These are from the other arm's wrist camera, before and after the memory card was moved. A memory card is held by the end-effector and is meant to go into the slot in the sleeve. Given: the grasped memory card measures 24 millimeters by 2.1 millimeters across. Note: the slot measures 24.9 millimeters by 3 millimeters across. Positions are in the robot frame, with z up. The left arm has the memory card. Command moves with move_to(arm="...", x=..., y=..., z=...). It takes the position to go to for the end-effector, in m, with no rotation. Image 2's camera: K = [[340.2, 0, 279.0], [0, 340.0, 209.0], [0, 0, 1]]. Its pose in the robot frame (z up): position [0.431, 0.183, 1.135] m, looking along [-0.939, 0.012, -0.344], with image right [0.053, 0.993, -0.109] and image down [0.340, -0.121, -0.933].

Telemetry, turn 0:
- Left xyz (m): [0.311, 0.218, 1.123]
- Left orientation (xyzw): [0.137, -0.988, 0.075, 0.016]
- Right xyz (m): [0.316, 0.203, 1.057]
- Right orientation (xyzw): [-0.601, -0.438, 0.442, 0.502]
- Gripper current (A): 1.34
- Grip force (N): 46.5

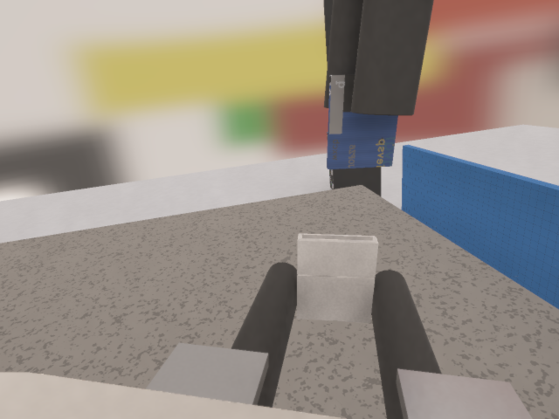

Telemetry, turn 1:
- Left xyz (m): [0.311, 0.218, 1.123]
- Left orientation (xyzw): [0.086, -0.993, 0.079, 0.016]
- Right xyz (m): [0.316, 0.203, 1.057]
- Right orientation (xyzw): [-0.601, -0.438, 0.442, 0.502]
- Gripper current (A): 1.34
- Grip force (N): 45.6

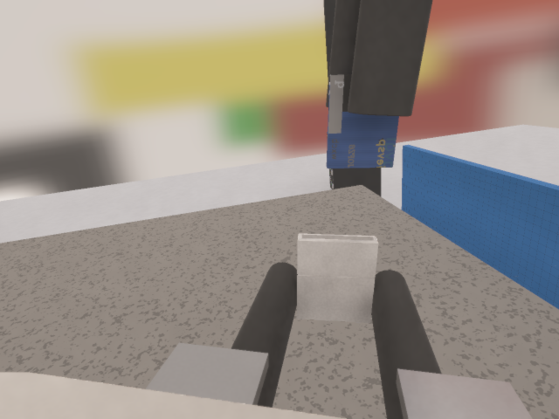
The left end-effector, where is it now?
[0.311, 0.218, 1.123]
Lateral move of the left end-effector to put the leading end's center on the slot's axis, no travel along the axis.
move_to(arm="left", x=0.325, y=0.208, z=1.124)
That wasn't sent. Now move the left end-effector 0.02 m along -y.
move_to(arm="left", x=0.311, y=0.198, z=1.123)
